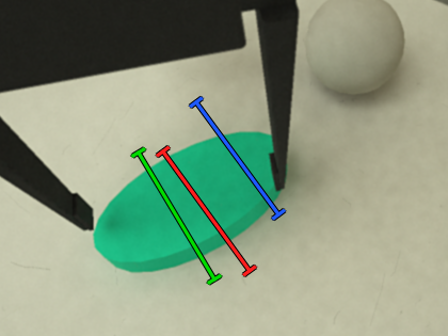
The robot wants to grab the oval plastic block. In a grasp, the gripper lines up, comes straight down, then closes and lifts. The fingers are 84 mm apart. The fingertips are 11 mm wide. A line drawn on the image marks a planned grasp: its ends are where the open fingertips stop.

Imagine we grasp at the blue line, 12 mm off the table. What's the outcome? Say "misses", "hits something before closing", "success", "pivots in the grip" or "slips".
success
